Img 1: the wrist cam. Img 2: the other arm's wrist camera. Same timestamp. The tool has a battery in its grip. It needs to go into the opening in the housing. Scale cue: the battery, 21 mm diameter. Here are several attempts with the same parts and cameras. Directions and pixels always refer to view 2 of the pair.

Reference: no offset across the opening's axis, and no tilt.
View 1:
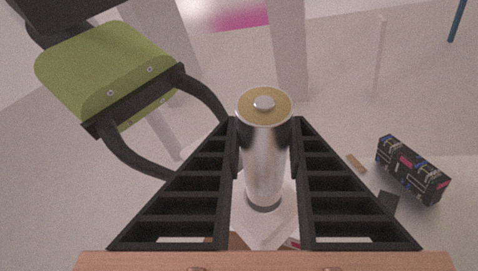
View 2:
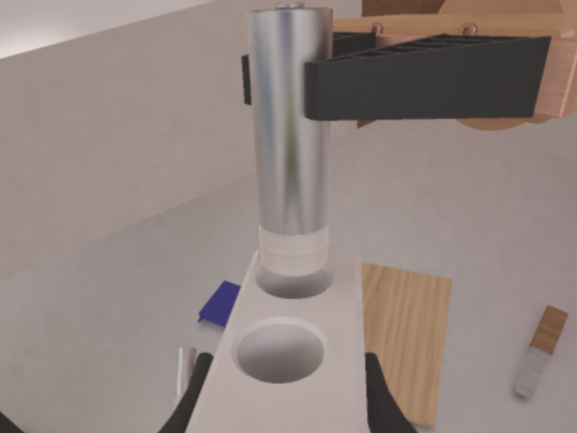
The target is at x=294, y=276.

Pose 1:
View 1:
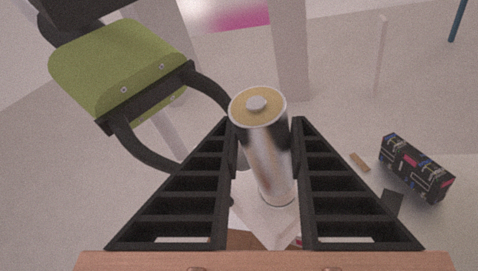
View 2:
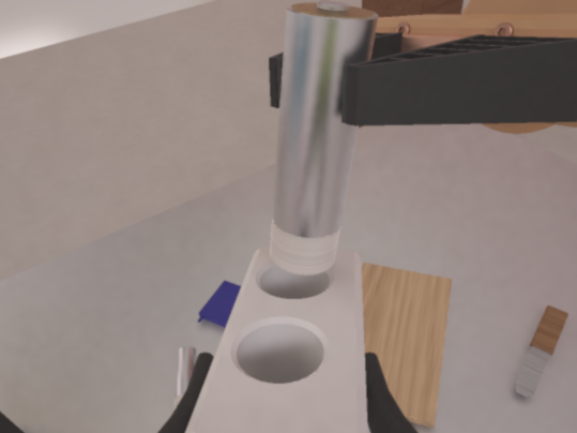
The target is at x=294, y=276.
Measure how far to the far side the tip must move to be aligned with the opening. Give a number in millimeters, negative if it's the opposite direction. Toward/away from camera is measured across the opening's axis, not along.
-2.0
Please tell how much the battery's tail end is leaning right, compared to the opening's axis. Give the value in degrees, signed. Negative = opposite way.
6
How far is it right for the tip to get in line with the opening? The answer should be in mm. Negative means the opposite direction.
-2.6
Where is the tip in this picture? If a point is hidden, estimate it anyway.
x=302, y=255
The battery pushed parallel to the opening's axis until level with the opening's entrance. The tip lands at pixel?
x=302, y=273

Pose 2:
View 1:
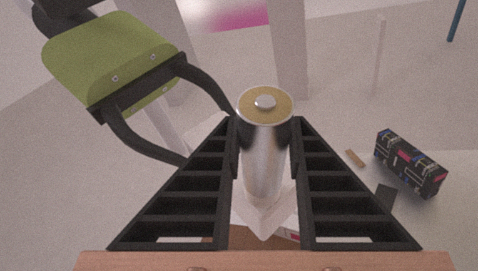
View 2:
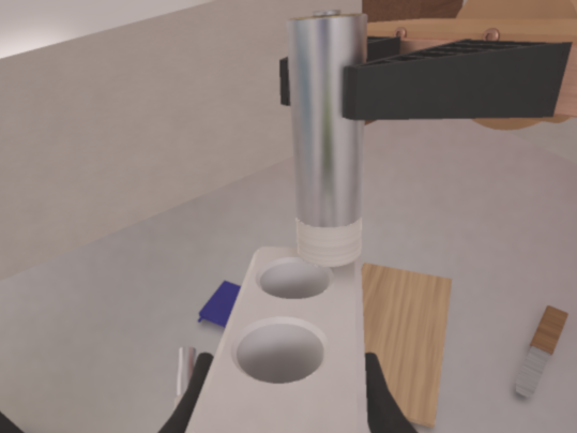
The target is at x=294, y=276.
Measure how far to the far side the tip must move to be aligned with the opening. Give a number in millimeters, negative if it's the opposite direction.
-8.9
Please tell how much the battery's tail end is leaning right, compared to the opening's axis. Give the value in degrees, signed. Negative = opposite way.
-2
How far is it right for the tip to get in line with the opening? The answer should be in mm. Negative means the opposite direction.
-11.3
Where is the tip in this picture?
x=329, y=251
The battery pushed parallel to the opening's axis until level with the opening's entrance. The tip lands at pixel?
x=328, y=262

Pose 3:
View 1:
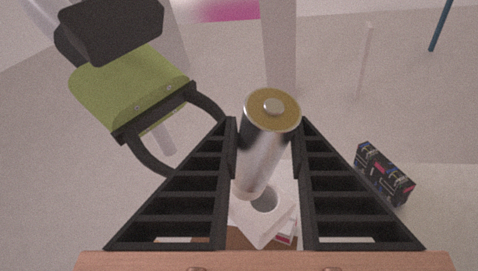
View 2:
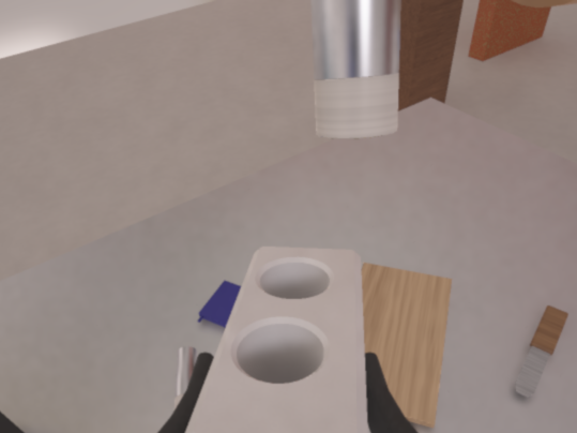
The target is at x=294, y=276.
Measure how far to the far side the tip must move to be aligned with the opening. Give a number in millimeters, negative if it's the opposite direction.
3.3
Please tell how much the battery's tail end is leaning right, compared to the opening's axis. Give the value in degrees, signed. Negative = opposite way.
-3
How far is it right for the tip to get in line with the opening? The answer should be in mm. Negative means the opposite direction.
-17.2
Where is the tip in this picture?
x=356, y=132
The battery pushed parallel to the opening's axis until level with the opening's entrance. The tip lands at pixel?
x=348, y=283
